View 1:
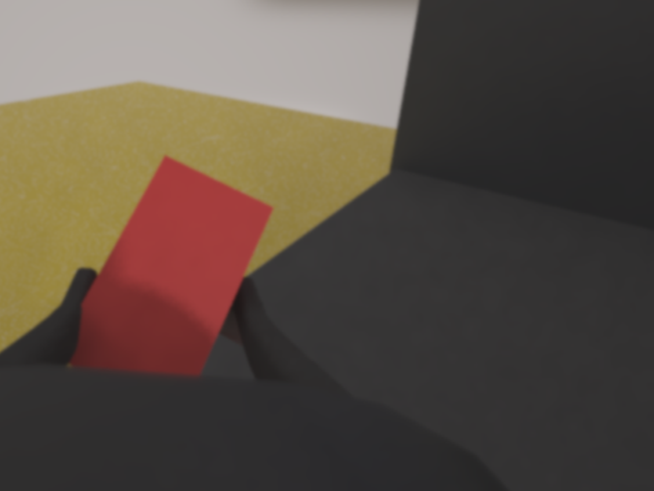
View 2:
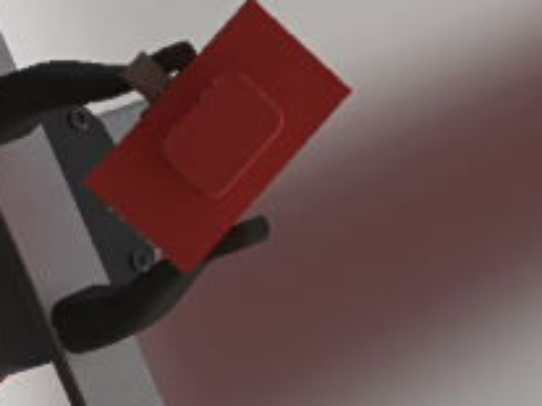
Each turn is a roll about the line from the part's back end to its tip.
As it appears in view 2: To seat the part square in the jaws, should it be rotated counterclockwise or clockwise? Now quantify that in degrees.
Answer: clockwise, 25 deg

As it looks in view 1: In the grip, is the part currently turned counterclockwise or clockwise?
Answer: clockwise
